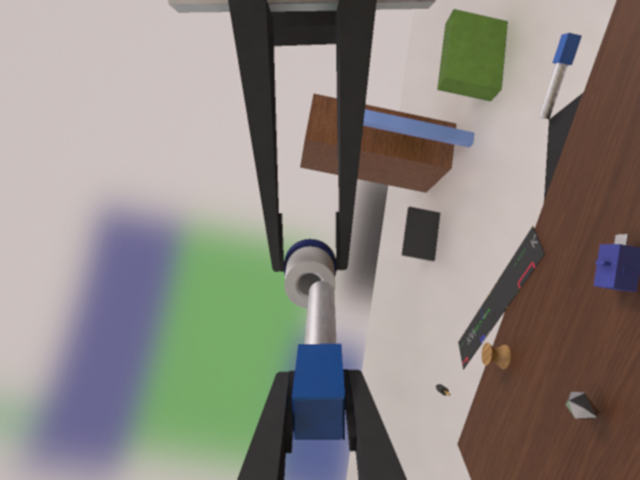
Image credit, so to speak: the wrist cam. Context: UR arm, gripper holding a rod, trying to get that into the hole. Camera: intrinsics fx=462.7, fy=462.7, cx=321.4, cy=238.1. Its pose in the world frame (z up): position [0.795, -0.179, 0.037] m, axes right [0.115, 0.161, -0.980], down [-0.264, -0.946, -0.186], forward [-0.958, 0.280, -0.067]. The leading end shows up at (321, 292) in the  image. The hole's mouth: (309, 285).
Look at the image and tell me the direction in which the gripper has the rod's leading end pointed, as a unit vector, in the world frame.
[-0.83, 0.56, -0.02]
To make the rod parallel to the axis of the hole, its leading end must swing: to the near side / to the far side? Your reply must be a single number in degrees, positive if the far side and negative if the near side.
0.1
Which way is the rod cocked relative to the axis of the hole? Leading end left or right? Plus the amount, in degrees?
right, 1.7°
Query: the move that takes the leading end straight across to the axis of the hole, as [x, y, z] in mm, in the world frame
[-1.5, -2.3, 4.1]
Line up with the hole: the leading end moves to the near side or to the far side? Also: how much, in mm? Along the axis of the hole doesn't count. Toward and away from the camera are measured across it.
far side, 2 mm
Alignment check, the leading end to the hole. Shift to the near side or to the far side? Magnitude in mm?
far side, 2 mm
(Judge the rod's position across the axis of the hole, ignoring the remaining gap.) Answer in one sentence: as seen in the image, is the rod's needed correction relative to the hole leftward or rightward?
Its needed correction is leftward.
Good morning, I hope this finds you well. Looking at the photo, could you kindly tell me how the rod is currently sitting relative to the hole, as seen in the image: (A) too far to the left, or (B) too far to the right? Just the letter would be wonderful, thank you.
B
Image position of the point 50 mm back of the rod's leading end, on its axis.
(320, 368)
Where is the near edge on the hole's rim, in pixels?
(309, 273)
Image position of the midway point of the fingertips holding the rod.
(319, 376)
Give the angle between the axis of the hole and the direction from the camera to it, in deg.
23.5°
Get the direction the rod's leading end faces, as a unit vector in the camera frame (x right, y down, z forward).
[0.01, -0.31, 0.95]
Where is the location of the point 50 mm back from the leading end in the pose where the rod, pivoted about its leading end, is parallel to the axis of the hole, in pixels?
(325, 368)
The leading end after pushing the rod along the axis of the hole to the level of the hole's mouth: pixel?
(321, 280)
